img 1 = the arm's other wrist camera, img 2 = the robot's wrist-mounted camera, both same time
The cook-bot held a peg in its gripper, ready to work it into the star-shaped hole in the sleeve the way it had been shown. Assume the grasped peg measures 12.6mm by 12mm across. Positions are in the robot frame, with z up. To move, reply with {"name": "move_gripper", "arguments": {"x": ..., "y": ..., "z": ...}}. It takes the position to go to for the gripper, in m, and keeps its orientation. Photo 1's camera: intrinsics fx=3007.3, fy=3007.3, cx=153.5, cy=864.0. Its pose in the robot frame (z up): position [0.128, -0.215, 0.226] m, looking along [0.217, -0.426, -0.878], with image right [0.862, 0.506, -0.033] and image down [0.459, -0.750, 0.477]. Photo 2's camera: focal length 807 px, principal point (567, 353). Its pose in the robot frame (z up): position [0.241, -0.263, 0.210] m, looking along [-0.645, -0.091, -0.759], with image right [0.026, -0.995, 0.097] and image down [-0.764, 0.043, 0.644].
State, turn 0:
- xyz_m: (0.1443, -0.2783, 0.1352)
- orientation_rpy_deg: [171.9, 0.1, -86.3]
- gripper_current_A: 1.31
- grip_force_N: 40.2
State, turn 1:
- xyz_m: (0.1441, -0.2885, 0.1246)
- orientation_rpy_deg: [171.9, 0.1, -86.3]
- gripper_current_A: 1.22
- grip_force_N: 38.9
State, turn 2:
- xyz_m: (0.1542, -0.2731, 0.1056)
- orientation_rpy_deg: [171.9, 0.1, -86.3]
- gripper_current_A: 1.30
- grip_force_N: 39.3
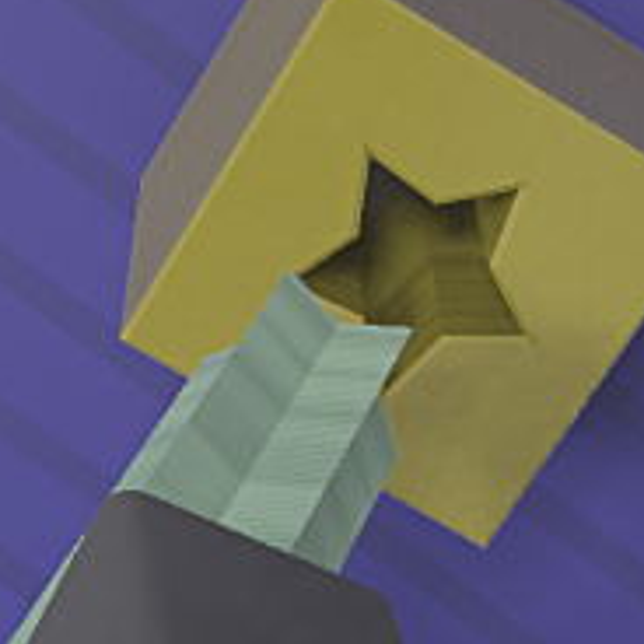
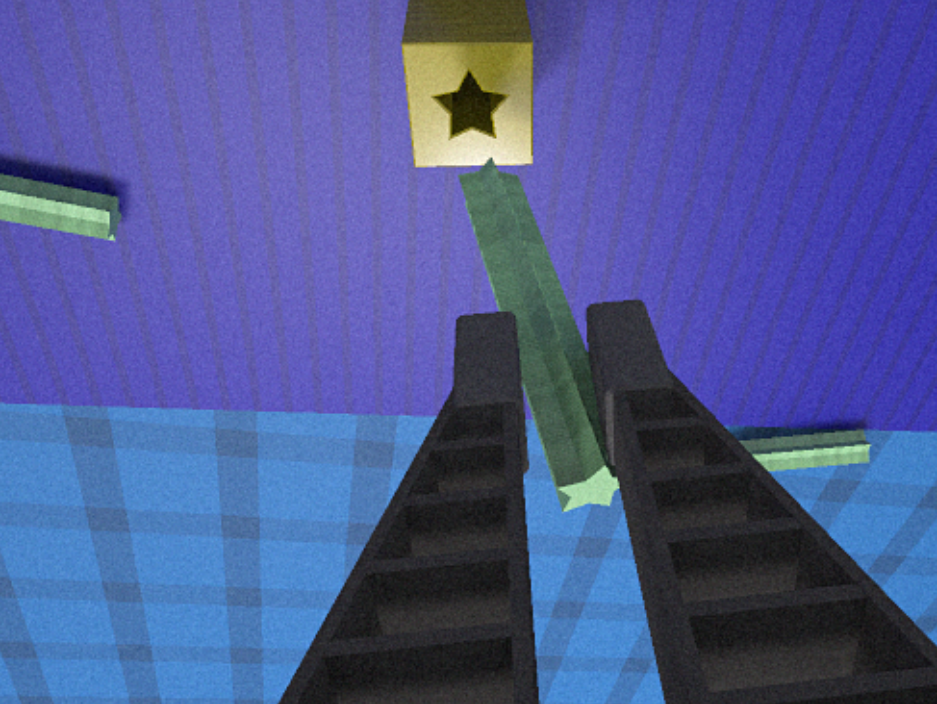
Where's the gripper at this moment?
(0.1542, -0.2731, 0.1056)
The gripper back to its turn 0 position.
{"name": "move_gripper", "arguments": {"x": 0.1443, "y": -0.2783, "z": 0.1352}}
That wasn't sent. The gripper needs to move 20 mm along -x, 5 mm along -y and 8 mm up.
{"name": "move_gripper", "arguments": {"x": 0.1342, "y": -0.2781, "z": 0.1136}}
